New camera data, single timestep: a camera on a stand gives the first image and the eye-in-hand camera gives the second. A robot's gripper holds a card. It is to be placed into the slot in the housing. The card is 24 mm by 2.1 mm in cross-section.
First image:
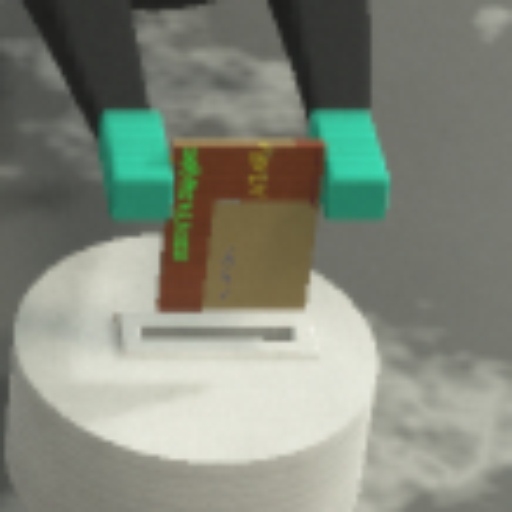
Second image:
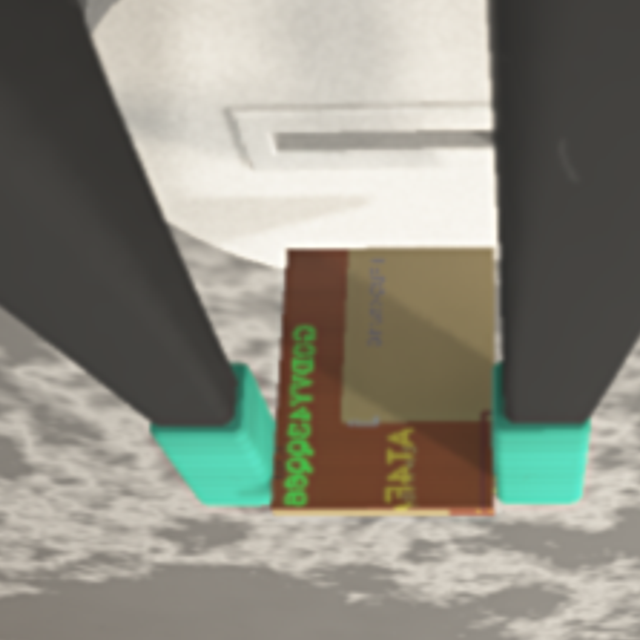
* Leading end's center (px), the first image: [230, 308]
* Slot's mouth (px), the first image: [217, 332]
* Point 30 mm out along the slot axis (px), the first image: [236, 182]
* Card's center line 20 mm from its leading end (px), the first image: [242, 206]
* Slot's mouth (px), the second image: [385, 142]
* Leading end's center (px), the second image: [391, 251]
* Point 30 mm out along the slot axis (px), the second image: [378, 388]
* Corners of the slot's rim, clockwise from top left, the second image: [269, 135], [497, 130], [498, 150], [275, 154]
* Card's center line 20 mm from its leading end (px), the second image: [386, 410]
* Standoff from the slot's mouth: 9.8 mm
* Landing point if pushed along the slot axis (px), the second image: [393, 176]
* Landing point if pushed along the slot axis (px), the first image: [224, 356]
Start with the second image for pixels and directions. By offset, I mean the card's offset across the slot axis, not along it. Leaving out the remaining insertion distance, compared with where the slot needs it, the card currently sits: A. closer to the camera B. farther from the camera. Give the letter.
B
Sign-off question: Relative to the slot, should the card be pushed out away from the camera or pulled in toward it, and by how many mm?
In toward the camera, 6.3 mm
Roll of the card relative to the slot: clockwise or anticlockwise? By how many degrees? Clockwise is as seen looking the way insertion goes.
0°
